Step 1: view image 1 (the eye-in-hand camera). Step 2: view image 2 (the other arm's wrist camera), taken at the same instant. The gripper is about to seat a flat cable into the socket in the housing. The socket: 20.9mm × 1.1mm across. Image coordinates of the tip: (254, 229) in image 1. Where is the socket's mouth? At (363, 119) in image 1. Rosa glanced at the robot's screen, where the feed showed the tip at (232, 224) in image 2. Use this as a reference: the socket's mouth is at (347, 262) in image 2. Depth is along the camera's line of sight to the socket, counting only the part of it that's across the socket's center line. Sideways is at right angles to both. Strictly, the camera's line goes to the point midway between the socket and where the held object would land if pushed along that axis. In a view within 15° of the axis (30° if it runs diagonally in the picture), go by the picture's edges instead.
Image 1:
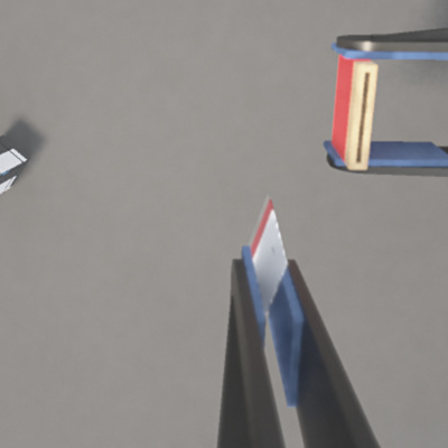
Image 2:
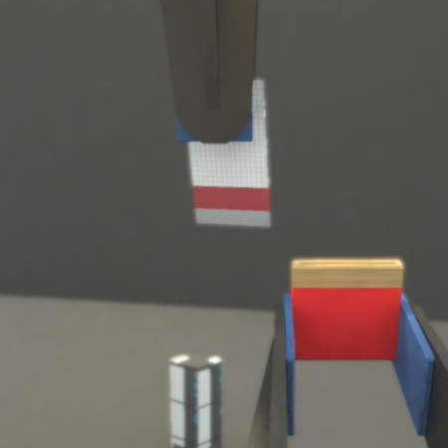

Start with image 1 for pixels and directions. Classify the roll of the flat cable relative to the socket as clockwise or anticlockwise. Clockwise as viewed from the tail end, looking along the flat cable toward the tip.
Clockwise
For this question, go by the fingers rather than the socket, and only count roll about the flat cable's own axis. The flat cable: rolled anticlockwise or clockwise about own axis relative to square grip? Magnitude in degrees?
Clockwise, 17°
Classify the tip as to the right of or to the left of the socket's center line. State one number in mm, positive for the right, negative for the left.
-33.0
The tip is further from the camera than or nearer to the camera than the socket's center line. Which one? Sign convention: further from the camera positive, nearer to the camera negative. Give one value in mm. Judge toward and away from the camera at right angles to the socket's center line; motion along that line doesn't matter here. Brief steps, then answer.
Image 1: tip at (254, 229), socket at (363, 119)
Image 2: tip at (232, 224), socket at (347, 262)
Let g be the gap along the axis, d the offset away from image 1's camera, and s the offset to the right in image 1
s ≈ -33.0 mm
In image 1 it looks 1.9 mm out along the axis: 0.32 g + 0.89 d + 0.33 s = 1.9
In image 2 it looks 8.5 mm out along the axis: 0.94 g - 0.19 d - 0.29 s = 8.5
Solving: g = 1.6 mm, d = 13.8 mm
=> +13.8
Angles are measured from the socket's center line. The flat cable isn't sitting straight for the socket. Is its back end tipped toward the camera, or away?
Away
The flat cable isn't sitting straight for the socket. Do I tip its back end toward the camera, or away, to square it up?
Toward
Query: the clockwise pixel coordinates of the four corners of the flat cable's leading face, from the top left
(267, 193), (269, 194), (242, 263), (240, 263)
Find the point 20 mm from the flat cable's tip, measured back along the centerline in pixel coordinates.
(261, 270)
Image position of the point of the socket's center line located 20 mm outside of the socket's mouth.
(385, 142)
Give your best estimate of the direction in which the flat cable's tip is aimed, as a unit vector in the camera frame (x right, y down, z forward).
[0.02, -0.41, 0.91]
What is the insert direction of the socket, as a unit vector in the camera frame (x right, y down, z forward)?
[0.03, -0.36, 0.93]
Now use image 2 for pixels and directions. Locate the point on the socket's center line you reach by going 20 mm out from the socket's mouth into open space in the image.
(351, 172)
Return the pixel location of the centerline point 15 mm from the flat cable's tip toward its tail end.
(228, 166)
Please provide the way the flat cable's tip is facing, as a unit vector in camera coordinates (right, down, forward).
[0.04, 0.93, 0.37]
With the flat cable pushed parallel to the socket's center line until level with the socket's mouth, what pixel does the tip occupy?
(233, 230)
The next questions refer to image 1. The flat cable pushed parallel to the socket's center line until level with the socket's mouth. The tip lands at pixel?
(254, 226)
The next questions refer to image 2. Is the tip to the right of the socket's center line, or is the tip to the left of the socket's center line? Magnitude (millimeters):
Left, 27.2 mm
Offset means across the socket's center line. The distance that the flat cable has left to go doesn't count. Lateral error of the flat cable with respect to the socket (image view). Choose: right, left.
Left
